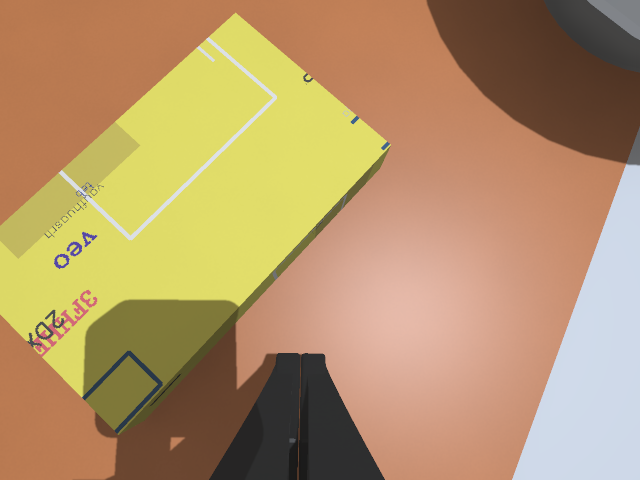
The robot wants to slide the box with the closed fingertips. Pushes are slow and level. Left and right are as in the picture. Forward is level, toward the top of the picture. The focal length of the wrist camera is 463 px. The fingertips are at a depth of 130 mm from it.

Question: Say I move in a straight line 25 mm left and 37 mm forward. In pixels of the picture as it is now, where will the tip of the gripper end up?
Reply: [215, 244]

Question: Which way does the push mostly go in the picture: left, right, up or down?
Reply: up

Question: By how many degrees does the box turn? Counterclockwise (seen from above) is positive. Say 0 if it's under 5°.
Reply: 0
